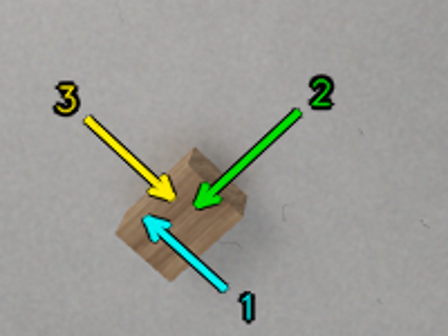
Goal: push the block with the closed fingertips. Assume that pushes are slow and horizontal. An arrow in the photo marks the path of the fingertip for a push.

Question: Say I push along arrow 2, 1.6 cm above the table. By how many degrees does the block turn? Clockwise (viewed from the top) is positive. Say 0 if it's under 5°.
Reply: 0
